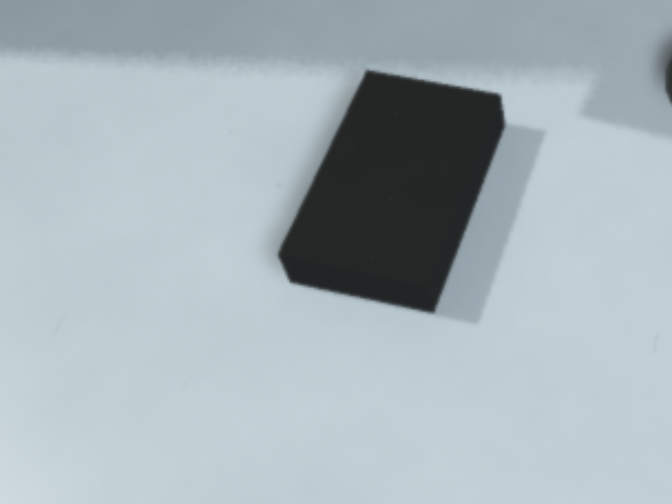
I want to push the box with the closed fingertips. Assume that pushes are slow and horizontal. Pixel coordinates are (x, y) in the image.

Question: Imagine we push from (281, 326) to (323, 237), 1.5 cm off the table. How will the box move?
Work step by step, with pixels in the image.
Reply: In the image, it goes mostly up.
The center of mass is at (398, 185). Projected to the push's height, it's at (397, 180).
The push's line passes left of the center of mass.
Pushing up, left of the center of mass, turns it clockwise.
Answer: It slides, and turns clockwise by about 10° (seen from above).
